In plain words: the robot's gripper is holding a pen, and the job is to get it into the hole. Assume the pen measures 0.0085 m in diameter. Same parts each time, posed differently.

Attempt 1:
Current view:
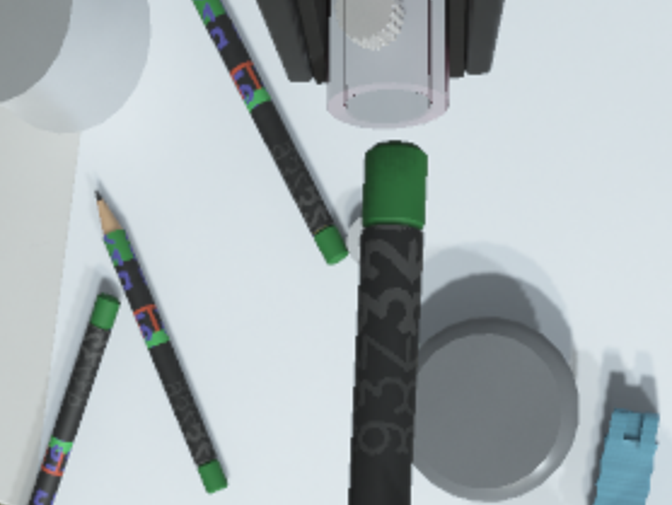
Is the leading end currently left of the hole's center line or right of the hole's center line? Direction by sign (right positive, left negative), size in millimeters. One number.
1
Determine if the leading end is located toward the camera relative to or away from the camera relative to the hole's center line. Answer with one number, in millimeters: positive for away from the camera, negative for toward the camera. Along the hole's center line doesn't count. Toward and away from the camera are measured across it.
1
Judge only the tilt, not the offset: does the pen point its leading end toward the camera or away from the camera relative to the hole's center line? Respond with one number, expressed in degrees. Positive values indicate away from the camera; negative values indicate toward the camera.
-0.7
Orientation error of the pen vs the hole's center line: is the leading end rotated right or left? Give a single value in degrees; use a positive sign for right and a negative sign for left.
3.1
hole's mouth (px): x=387, y=107

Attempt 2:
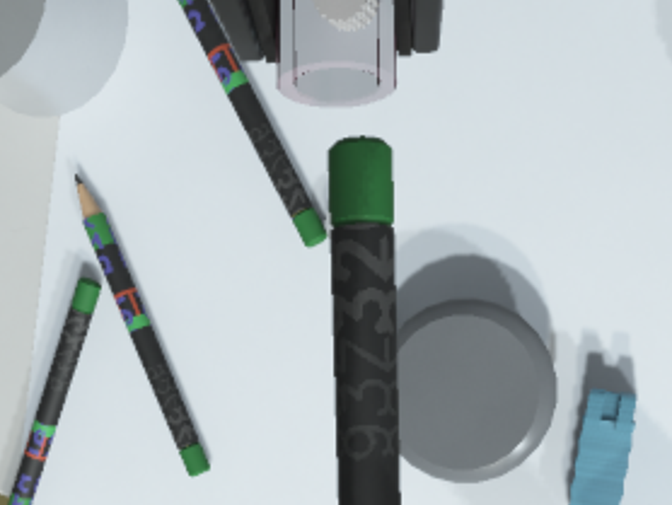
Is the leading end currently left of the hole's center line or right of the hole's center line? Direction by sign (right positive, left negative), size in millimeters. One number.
3
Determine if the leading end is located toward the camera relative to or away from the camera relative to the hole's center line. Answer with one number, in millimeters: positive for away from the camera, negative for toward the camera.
-4
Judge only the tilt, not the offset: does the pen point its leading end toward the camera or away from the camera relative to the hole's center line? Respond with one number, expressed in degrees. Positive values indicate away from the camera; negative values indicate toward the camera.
-3.3
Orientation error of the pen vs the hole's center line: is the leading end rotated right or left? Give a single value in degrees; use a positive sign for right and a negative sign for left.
-0.9
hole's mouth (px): x=336, y=85

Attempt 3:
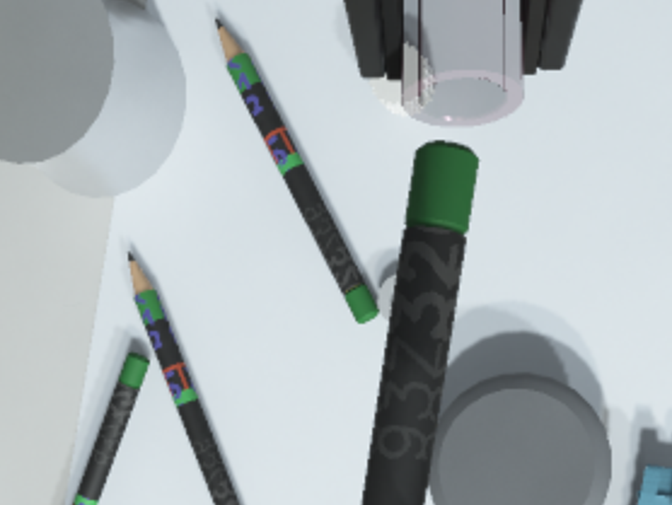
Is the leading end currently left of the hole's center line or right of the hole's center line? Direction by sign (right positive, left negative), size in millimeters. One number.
-2
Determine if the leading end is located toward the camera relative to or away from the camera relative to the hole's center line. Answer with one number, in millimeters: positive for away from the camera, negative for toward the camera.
-1
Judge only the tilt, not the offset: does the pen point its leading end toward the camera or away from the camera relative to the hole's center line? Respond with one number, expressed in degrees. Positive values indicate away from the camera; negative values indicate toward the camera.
-7.6
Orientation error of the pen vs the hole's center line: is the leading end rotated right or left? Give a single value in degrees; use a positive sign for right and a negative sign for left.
9.5
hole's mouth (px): x=462, y=100

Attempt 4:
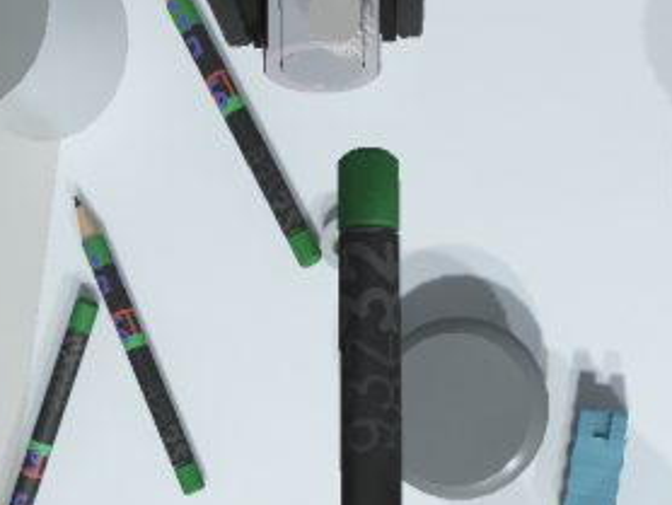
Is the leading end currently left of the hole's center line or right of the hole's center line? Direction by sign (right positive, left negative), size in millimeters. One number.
6
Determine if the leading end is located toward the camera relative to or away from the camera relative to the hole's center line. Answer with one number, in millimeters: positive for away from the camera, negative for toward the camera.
0
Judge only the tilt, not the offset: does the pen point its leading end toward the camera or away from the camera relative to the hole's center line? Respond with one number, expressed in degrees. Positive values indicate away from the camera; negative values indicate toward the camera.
1.1
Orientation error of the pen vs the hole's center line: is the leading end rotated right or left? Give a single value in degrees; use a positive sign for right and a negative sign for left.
-0.1
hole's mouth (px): x=322, y=68

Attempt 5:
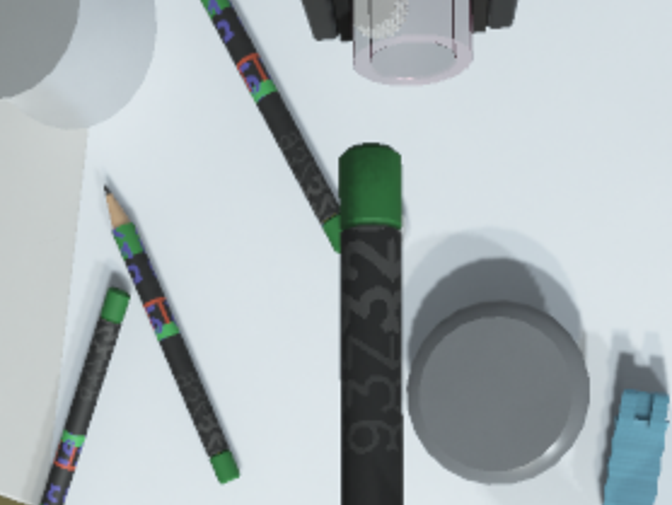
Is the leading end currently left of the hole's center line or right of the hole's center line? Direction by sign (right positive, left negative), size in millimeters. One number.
-6
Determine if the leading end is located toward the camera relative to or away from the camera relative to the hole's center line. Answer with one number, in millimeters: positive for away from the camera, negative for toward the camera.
0
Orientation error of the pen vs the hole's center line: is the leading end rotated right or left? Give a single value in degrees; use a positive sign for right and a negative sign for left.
1.1
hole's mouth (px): x=412, y=61

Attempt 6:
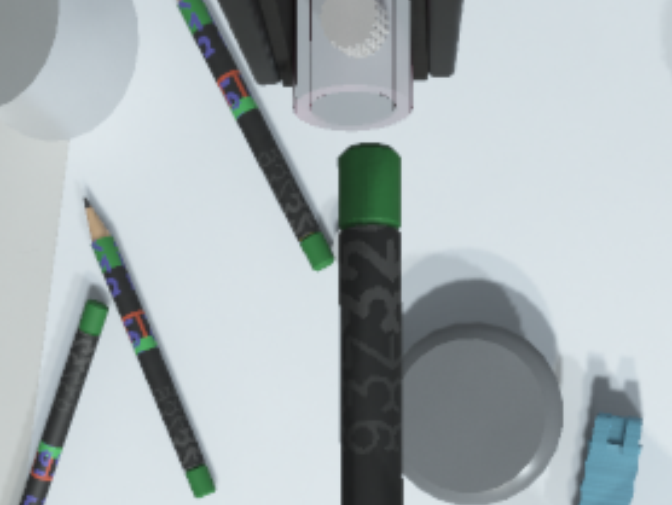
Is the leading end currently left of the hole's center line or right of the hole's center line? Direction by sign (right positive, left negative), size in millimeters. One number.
2
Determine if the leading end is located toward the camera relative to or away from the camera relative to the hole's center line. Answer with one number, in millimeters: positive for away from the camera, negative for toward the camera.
0
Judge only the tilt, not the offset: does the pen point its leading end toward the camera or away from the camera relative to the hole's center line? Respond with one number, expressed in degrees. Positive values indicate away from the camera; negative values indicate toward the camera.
-0.1
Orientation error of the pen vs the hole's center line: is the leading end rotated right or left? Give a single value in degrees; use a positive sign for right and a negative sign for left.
-0.1
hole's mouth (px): x=352, y=109

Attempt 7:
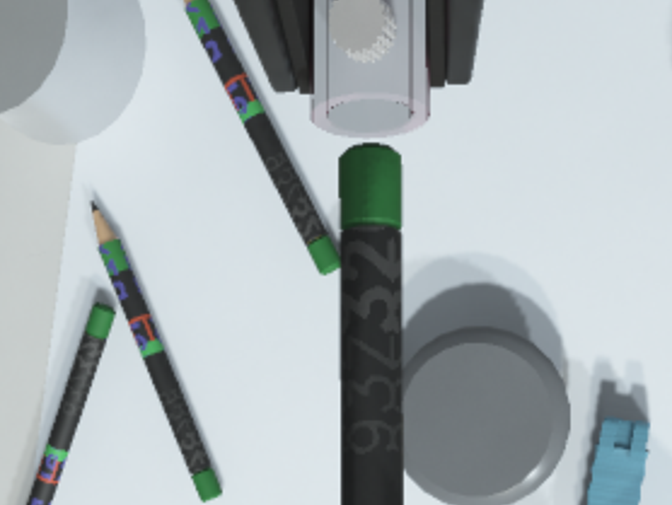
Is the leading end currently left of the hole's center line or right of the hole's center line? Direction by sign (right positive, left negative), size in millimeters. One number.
0
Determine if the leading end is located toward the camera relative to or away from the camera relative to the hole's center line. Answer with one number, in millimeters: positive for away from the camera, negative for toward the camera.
0
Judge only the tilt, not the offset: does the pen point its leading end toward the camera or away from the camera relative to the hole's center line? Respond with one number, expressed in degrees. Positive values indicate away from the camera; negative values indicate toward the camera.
0.0
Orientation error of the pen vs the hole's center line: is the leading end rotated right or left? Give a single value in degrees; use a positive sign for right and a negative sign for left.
0.0
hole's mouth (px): x=369, y=116

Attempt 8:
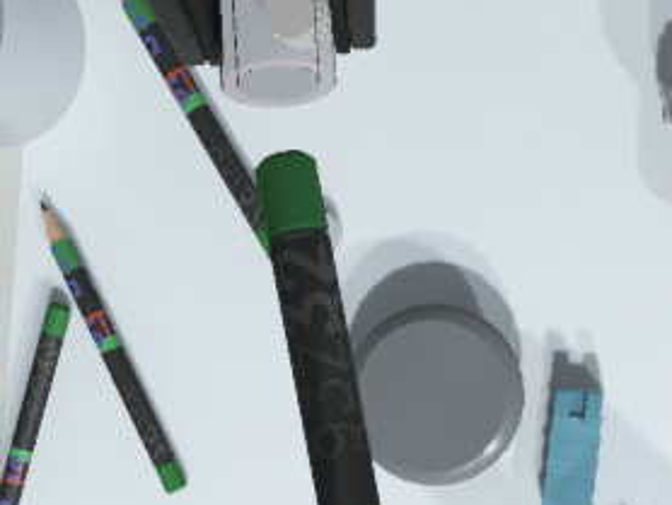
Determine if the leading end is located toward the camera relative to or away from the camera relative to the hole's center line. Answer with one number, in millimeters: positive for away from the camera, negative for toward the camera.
-4
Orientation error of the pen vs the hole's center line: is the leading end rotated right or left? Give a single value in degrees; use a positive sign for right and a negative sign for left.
-7.2
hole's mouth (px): x=278, y=84
